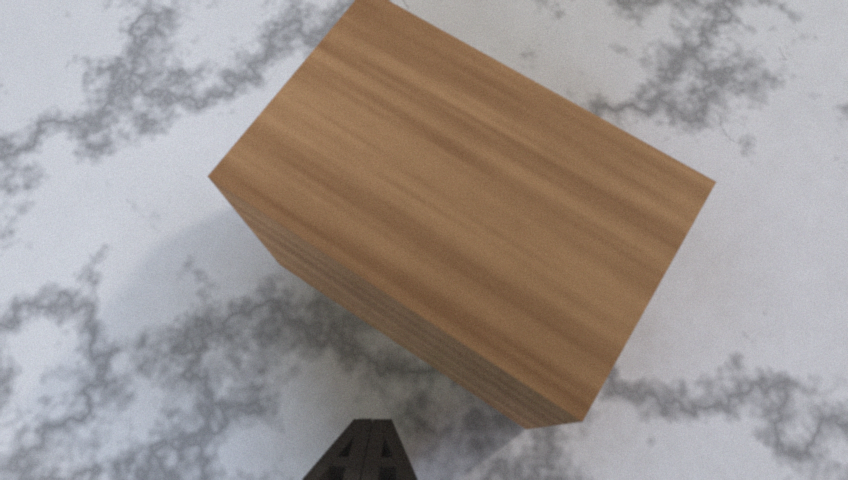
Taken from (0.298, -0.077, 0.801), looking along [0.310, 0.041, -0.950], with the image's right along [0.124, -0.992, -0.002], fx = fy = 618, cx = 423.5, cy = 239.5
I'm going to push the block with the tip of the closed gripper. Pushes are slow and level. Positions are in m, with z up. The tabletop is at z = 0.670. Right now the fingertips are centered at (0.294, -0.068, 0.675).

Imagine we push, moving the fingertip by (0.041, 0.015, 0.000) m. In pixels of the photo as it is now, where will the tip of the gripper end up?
(331, 243)

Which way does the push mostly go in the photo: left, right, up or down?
up

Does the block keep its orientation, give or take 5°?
No

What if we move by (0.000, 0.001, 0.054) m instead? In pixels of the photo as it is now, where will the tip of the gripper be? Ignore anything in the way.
(320, 462)
